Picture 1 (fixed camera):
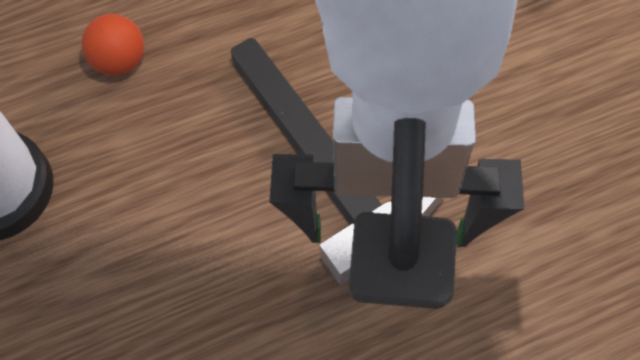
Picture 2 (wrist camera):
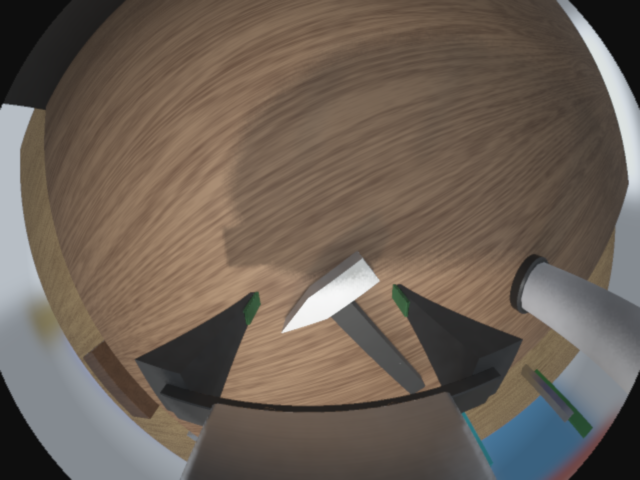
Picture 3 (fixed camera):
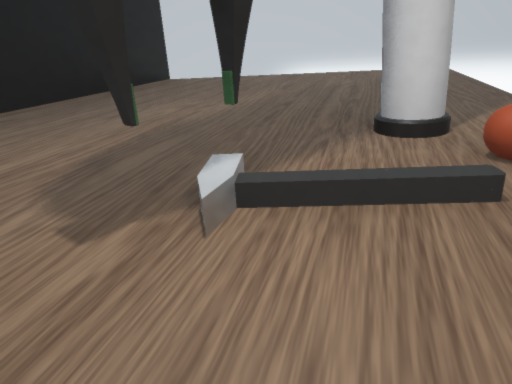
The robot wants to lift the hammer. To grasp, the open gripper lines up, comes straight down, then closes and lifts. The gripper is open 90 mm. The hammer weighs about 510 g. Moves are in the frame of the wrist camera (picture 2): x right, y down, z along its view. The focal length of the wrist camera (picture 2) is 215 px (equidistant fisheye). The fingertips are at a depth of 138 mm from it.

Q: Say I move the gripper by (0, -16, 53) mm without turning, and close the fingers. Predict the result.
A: It slips out as the fingers close.
